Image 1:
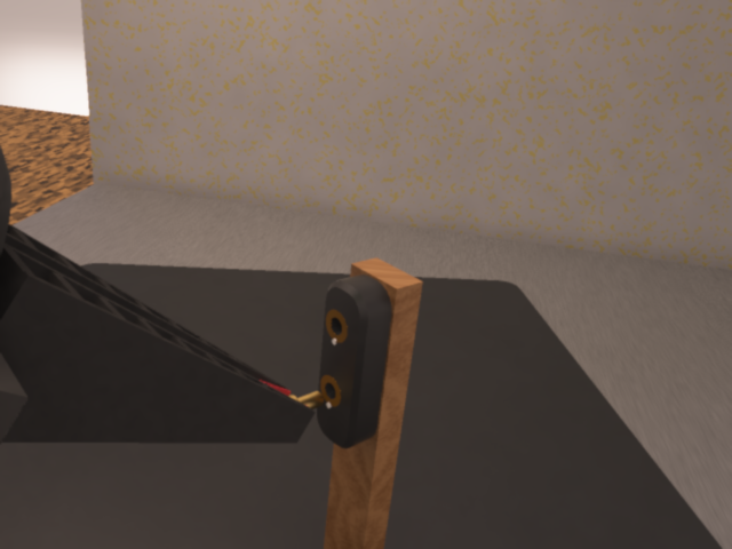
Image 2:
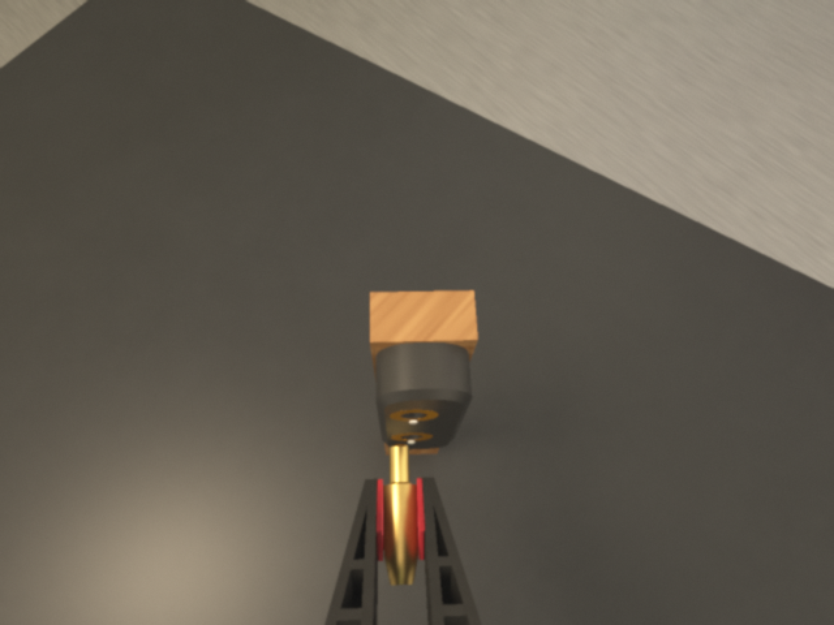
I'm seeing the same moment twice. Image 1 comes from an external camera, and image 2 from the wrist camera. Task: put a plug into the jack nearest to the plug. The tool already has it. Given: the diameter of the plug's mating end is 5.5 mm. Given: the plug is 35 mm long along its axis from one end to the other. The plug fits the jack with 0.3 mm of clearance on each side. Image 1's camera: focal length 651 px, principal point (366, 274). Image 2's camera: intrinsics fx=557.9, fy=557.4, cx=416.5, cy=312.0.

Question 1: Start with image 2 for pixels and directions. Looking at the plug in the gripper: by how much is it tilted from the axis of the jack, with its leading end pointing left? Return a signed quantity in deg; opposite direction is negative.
0
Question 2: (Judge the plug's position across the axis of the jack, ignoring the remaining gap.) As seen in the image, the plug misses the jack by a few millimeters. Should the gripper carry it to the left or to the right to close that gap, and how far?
To the right, 4 mm
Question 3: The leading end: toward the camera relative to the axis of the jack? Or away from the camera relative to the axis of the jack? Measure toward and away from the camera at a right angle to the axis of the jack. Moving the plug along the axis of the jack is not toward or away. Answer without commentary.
Away
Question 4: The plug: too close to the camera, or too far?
Too far
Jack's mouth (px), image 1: (330, 390)
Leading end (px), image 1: (320, 397)
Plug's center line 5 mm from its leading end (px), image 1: (309, 402)
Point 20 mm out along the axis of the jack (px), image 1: (282, 409)
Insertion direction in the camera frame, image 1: [0.76, -0.19, 0.63]
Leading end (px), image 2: (399, 445)
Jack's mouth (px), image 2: (411, 437)
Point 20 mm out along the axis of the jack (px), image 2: (414, 514)
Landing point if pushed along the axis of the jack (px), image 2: (398, 440)
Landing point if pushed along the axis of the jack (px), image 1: (323, 396)
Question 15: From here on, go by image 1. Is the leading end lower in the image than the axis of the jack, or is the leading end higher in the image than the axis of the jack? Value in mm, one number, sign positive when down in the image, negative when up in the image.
1
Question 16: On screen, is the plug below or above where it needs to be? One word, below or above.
below
